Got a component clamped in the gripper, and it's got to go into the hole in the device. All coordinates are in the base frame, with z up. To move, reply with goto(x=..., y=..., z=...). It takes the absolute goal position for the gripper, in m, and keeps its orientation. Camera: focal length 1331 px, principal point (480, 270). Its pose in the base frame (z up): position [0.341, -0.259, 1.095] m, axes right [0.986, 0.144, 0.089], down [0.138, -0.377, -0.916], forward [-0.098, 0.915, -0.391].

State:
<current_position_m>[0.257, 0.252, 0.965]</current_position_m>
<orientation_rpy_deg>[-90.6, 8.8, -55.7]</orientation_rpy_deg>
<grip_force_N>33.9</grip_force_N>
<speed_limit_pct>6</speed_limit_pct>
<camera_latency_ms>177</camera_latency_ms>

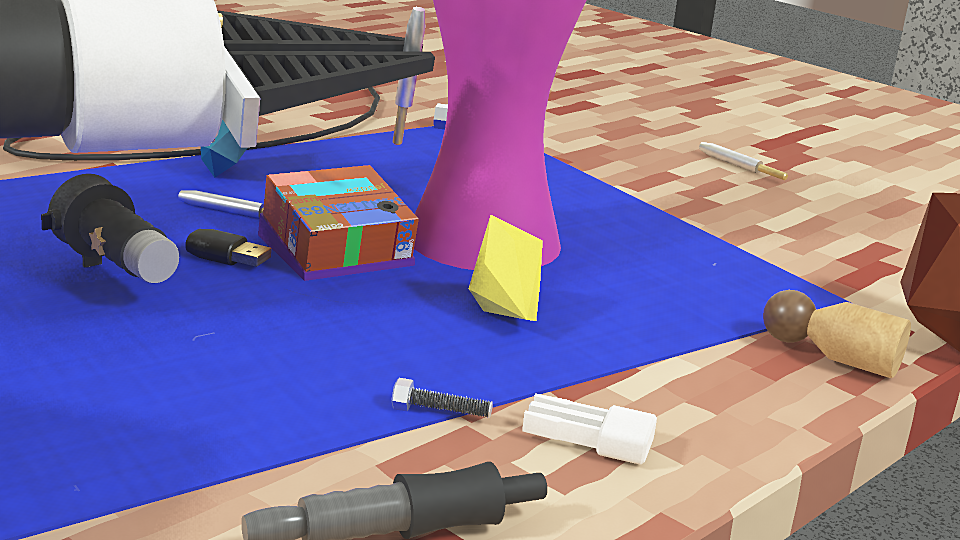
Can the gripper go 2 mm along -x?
goto(x=0.255, y=0.252, z=0.965)
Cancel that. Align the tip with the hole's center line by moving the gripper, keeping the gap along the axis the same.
goto(x=0.257, y=0.252, z=0.965)
